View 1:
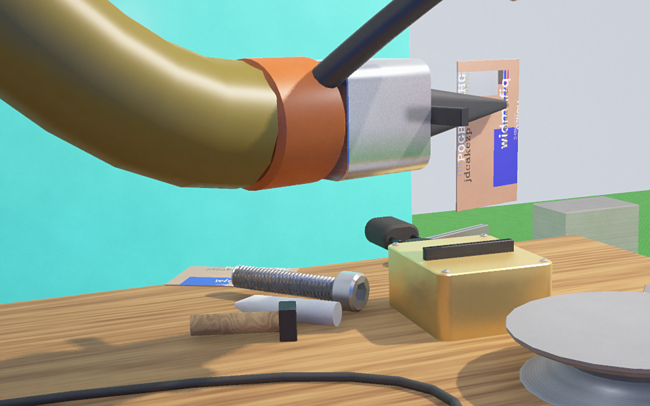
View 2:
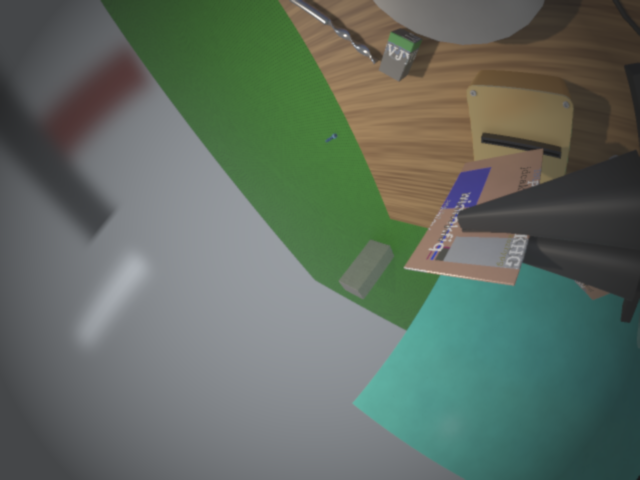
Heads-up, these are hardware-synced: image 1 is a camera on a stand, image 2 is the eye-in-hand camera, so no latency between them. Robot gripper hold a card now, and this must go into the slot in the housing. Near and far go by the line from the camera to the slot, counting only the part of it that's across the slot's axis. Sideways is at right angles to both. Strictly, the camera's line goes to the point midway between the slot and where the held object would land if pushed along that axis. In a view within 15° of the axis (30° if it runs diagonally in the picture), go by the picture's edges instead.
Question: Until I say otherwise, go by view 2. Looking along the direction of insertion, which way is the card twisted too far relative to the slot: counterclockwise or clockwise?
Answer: counterclockwise
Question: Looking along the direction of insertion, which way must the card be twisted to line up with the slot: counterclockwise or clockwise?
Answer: clockwise
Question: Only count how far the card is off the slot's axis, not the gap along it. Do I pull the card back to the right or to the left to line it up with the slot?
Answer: right
